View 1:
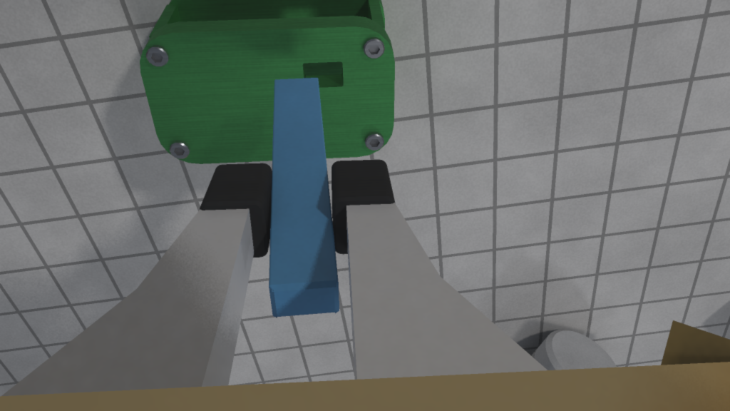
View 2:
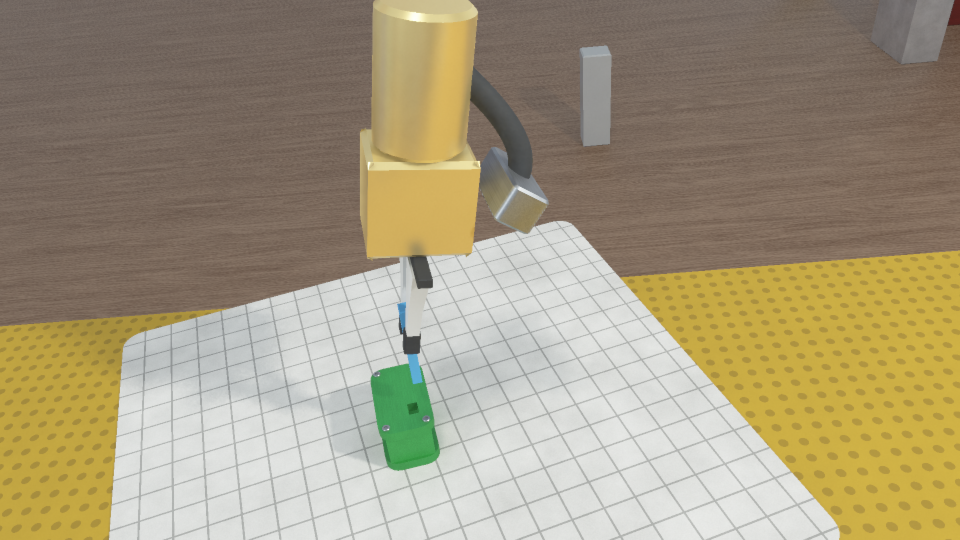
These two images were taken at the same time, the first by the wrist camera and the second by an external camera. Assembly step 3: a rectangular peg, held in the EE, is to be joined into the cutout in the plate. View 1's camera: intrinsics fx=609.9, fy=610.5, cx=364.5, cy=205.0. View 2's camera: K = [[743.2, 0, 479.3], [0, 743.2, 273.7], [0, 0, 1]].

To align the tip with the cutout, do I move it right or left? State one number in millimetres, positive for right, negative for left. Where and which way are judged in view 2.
-6.4
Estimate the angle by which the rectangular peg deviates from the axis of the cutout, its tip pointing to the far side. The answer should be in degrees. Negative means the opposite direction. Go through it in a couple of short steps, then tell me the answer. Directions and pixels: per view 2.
If it were straight, the rectangular peg would be seen about 47° from end-on
It's seen about 44° from end-on
Its tail end leans 47 - 44 = 3° to the near side, so its tip points to the far side
Answer: 3
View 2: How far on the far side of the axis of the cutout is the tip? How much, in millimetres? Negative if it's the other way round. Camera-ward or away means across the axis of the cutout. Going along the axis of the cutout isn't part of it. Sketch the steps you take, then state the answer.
View 2: tip at (416, 378), cutout at (413, 408)
View 1: tip at (297, 90), cutout at (323, 75)
Let g be the gap along the axis, d the offset away from view 2's camera, and s the offset to the right in view 2
s ≈ 6.4 mm
In view 2 it looks 18.9 mm out along the axis: 0.7 g + 0.71 d - 0.01 s = 18.9
In view 1 it looks -5.9 mm across the axis (right is positive): -1.0 d - 0.03 s = -5.9
Solving: g = 21.3 mm, d = 5.7 mm
Answer: 5.7
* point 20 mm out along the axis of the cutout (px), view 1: (323, 112)
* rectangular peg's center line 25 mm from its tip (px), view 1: (299, 149)
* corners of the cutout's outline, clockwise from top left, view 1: (302, 63), (342, 61), (343, 86), (304, 88)
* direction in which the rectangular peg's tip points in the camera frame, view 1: [-0.10, -0.61, 0.79]
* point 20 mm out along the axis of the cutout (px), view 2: (408, 387)
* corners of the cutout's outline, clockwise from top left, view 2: (406, 404), (416, 402), (419, 412), (409, 414)
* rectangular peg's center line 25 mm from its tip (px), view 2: (411, 352)
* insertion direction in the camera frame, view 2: [0.09, 0.80, 0.59]
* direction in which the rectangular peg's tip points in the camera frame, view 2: [0.08, 0.78, 0.63]
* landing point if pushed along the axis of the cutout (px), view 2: (420, 400)
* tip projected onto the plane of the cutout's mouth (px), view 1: (299, 52)
